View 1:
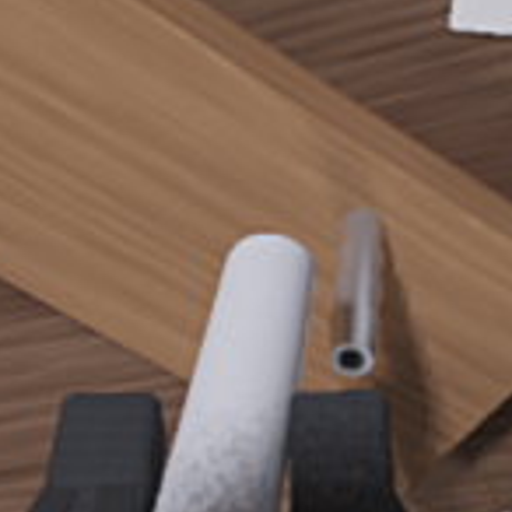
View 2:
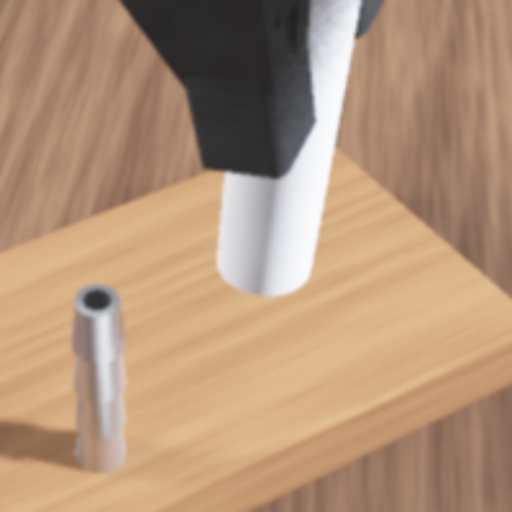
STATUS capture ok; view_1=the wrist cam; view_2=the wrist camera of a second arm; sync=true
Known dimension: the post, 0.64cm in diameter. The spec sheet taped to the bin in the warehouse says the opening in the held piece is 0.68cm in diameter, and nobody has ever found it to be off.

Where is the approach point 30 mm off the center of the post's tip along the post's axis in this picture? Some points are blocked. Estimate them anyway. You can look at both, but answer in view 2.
[91, 58]
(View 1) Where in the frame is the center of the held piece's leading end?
[271, 270]
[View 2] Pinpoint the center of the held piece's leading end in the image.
[263, 265]
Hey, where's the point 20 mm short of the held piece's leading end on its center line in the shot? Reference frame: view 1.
[242, 402]
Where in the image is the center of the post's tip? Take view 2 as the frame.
[97, 300]
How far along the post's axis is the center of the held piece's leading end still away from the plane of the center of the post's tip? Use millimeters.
4 mm
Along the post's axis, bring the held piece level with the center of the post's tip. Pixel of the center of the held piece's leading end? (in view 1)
[276, 248]
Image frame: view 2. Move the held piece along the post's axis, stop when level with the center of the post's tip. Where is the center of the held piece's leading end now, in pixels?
[259, 293]
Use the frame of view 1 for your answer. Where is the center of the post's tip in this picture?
[351, 359]
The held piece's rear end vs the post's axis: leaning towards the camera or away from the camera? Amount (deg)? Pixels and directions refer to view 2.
0 deg
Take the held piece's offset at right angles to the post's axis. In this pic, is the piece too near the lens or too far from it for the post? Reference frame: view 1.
Too near
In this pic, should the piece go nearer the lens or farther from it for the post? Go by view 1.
Farther
